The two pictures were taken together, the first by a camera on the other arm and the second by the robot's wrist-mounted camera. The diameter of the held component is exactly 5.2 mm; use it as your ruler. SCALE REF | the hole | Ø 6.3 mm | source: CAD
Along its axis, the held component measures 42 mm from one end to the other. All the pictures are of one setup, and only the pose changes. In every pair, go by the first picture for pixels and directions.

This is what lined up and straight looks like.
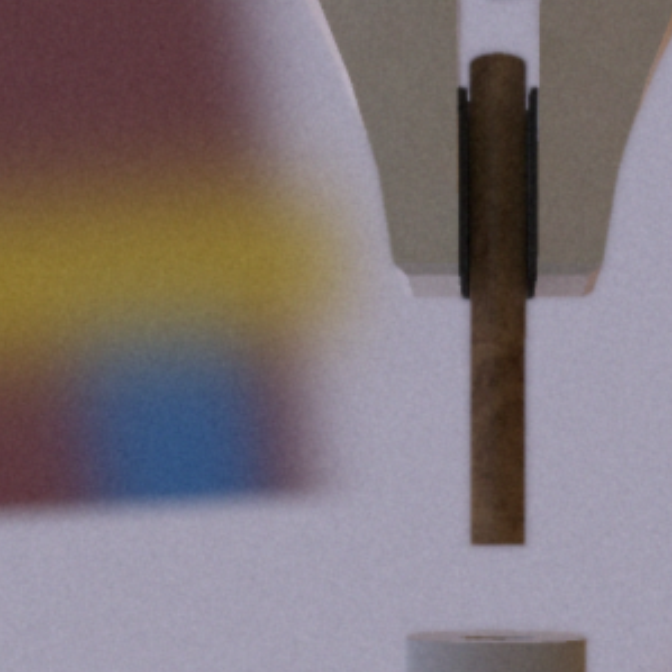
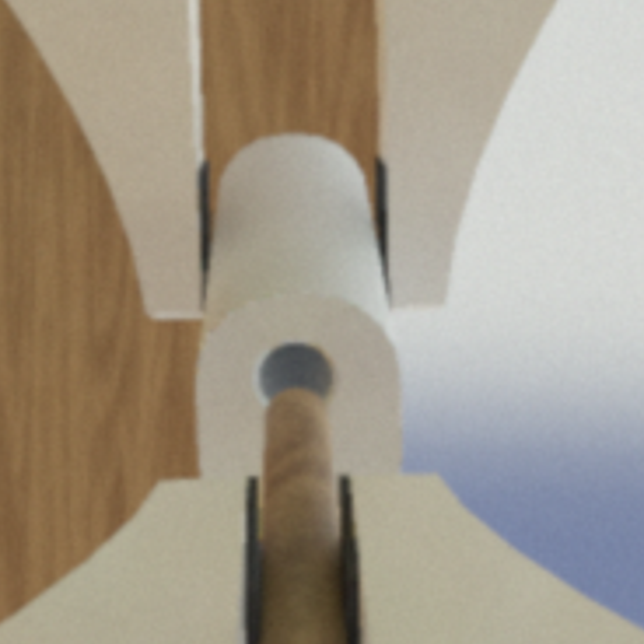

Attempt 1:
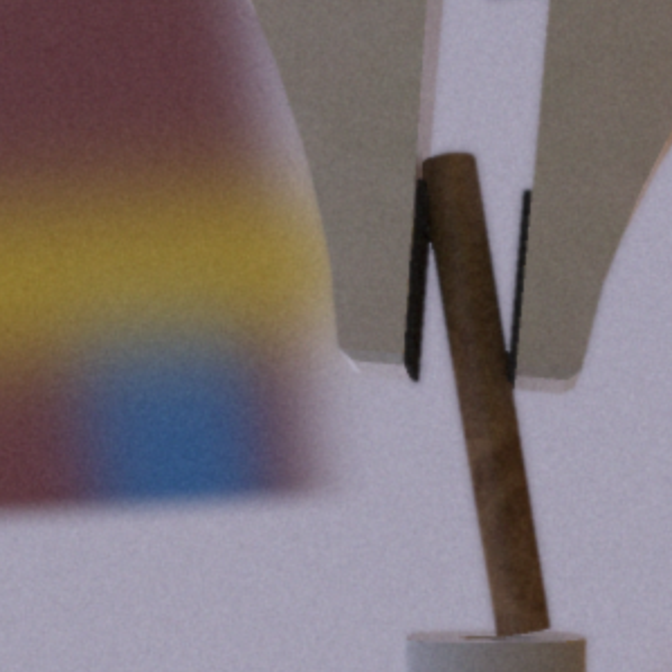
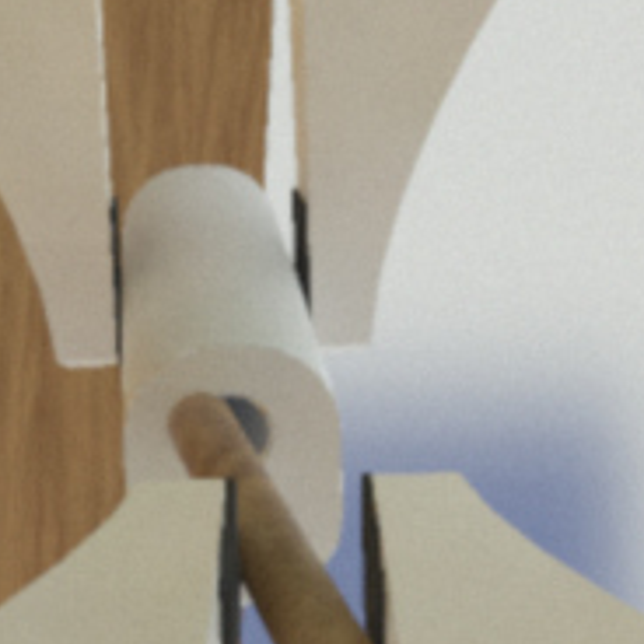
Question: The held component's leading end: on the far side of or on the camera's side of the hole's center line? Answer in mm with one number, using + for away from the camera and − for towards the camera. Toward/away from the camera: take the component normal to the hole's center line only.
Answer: -1.4

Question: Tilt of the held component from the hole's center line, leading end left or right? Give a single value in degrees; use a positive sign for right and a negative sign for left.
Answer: 9
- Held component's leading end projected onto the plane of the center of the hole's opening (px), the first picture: x=524, y=638

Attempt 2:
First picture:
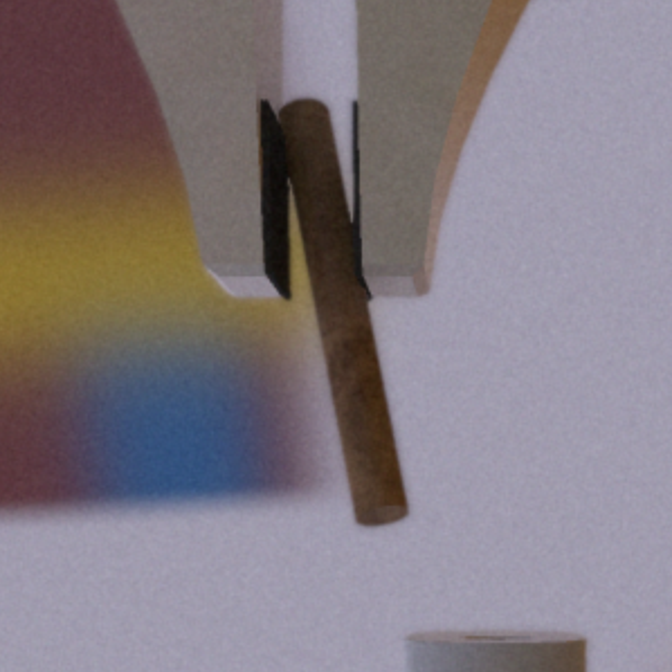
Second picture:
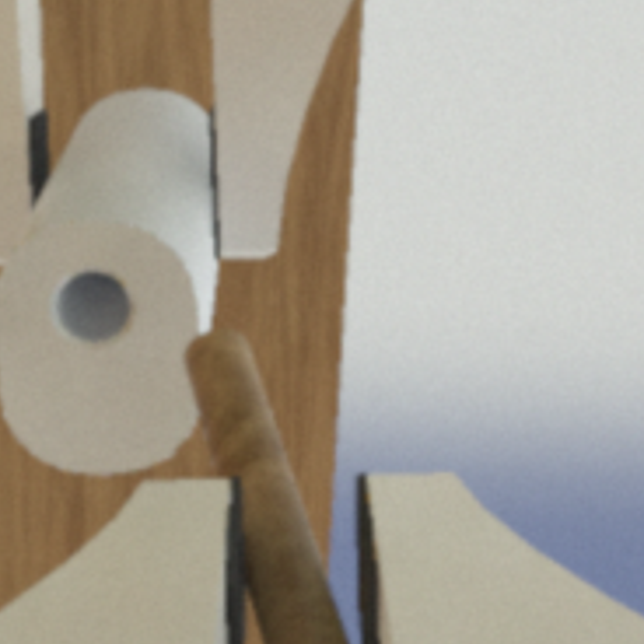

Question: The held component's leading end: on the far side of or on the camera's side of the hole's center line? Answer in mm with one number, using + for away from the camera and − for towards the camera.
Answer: 1.0

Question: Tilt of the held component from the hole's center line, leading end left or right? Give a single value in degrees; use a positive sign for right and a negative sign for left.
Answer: 11
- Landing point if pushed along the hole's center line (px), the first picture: x=384, y=637
